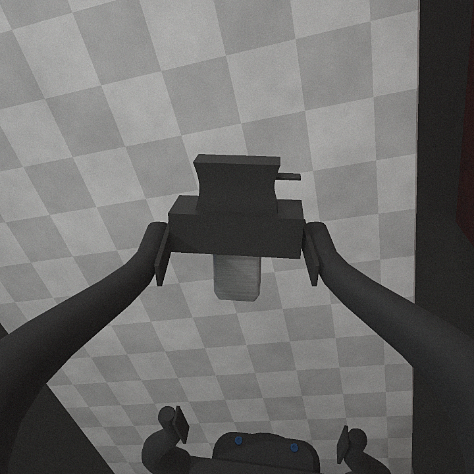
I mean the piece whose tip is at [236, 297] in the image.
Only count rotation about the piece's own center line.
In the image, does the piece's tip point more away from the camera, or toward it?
Away
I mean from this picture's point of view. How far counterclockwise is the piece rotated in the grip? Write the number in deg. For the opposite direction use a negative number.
-6
